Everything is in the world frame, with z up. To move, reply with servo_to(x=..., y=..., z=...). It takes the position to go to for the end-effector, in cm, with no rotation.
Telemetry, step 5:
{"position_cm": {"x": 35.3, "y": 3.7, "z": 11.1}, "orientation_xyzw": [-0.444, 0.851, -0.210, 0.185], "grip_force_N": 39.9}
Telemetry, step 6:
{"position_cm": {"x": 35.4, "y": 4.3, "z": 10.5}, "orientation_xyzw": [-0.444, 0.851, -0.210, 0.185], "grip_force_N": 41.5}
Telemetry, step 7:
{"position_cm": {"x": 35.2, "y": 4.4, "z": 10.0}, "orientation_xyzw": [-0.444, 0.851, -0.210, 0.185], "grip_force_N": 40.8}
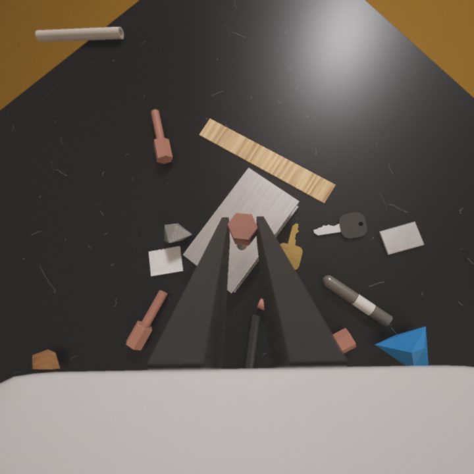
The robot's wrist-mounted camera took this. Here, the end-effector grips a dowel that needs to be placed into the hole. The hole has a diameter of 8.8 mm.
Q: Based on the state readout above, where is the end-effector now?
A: {"x": 35.2, "y": 4.4, "z": 10.0}
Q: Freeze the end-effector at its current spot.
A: servo_to(x=35.2, y=4.4, z=10.0)
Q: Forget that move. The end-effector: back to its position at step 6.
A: servo_to(x=35.4, y=4.3, z=10.5)
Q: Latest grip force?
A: 40.8 N
